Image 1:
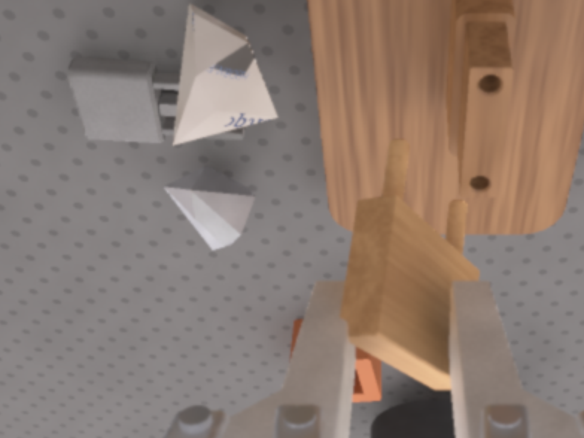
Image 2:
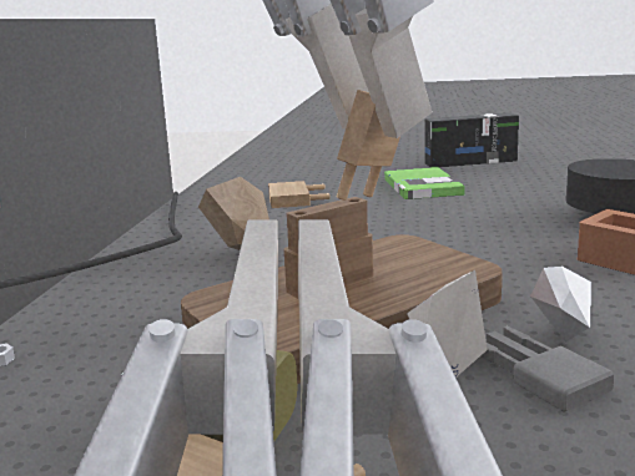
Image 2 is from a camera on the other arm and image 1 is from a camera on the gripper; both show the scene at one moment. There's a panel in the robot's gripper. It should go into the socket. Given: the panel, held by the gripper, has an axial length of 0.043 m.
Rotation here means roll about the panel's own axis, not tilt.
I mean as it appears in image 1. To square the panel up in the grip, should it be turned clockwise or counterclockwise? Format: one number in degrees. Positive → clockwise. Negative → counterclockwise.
29
